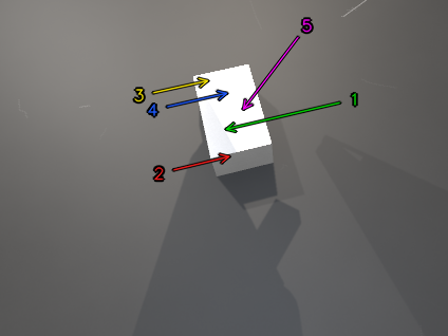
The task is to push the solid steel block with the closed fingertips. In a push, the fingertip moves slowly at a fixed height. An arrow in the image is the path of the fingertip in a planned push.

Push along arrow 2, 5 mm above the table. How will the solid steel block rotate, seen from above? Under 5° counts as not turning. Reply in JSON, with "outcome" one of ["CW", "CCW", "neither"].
{"outcome": "CCW"}
